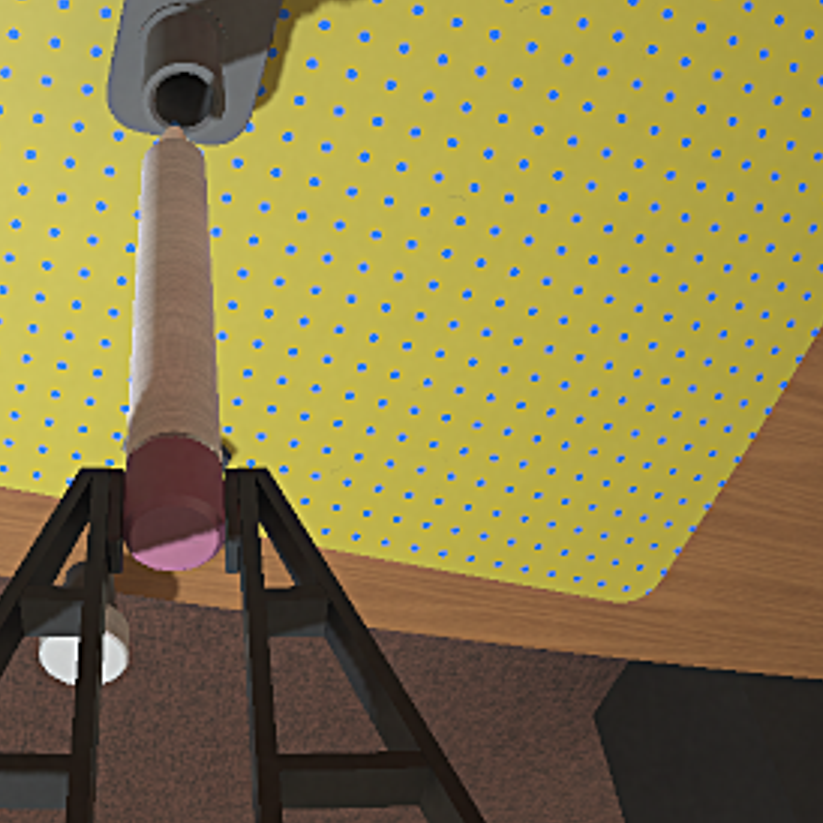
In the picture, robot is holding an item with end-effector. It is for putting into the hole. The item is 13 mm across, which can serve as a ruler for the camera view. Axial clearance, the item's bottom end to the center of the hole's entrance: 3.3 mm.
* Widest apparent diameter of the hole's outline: 60 px
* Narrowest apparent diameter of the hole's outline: 55 px
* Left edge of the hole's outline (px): (153, 102)
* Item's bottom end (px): (173, 123)
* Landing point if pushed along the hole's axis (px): (173, 118)
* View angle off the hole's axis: 21°
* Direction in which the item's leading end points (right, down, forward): [0.00, -0.64, 0.77]

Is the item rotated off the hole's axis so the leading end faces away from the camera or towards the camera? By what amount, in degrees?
0°

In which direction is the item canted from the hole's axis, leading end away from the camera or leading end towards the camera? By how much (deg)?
0°

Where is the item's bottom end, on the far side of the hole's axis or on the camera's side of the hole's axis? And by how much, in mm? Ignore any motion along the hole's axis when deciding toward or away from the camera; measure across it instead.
Far side, 4.0 mm

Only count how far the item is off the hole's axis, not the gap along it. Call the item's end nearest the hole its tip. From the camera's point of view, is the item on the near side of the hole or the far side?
The far side.

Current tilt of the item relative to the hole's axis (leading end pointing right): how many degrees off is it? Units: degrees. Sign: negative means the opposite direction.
0
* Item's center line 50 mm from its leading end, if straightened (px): (173, 223)
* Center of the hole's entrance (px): (183, 101)
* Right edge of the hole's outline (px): (213, 101)
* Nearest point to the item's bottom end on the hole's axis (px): (183, 107)
